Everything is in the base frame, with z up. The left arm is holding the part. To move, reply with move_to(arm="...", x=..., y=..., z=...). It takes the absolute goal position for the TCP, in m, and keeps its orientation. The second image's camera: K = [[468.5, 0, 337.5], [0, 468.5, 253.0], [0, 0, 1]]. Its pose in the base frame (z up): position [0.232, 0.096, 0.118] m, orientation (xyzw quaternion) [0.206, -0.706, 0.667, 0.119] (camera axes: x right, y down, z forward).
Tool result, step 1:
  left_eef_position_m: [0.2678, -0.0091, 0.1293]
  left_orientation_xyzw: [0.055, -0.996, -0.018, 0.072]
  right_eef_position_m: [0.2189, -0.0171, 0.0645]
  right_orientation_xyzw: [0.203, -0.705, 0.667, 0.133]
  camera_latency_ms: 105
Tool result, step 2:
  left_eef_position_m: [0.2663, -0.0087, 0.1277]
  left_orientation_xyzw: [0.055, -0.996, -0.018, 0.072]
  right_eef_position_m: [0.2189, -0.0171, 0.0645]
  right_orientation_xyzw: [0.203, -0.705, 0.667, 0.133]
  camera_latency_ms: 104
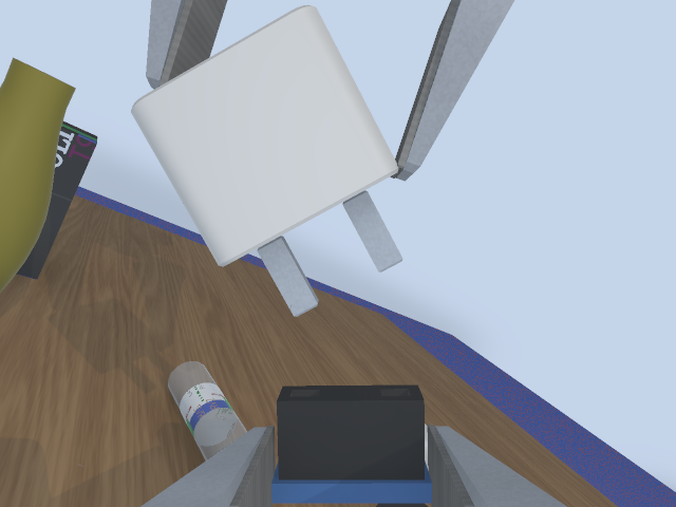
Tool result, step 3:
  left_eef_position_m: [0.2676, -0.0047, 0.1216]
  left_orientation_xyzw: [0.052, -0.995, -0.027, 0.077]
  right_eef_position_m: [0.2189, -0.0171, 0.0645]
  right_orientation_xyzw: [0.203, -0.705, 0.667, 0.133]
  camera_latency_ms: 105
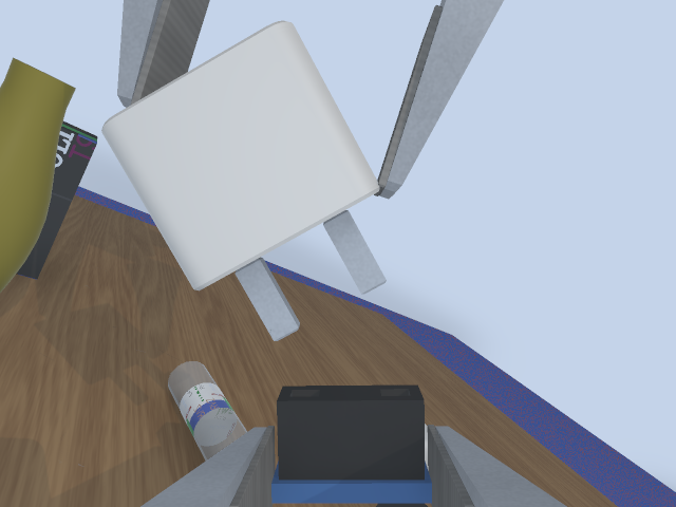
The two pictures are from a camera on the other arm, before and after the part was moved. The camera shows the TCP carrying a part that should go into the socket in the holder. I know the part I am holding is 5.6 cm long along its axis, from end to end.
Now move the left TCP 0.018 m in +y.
move_to(arm="left", x=0.2676, y=0.0133, z=0.1216)
